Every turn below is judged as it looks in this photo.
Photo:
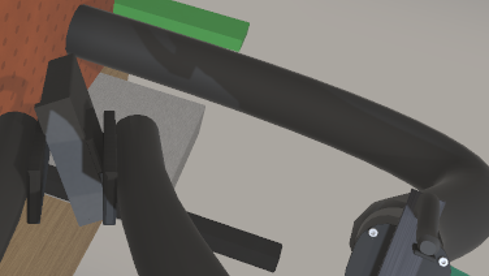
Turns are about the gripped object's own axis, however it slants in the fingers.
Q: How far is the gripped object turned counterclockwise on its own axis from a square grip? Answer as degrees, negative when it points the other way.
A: 20
